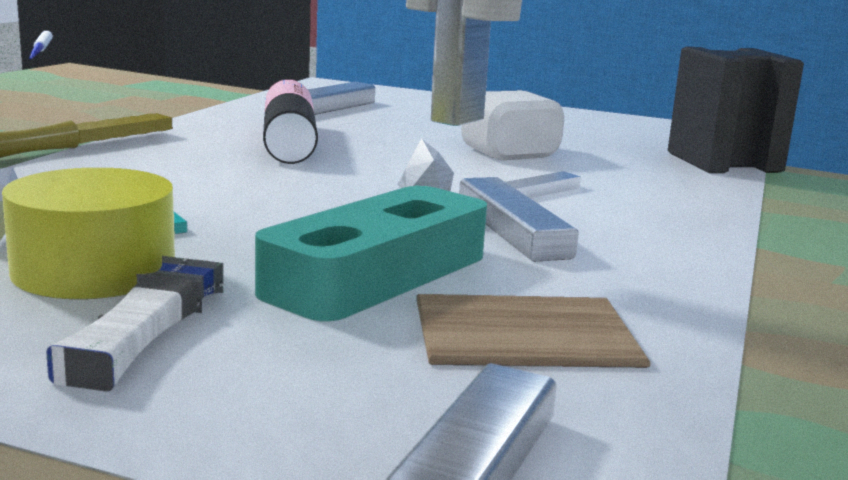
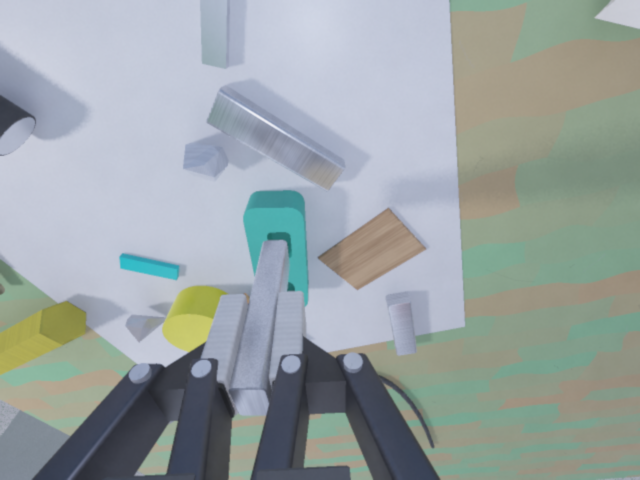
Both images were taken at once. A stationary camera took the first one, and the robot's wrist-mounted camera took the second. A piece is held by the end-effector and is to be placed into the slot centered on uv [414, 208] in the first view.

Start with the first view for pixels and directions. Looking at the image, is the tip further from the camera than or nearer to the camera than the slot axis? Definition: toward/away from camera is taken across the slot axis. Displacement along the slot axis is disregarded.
Further

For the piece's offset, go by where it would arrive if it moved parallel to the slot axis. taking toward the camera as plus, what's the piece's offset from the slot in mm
-10.6 mm
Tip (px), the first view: (457, 120)
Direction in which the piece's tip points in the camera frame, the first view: [-0.05, 0.95, 0.31]
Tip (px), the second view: (276, 254)
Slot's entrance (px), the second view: (279, 245)
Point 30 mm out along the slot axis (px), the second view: (273, 290)
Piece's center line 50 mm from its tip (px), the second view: (257, 370)
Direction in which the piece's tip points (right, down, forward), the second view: [0.00, -0.62, 0.79]
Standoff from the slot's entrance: 23.6 mm
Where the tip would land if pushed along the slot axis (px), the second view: (281, 221)
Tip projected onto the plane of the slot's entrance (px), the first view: (452, 200)
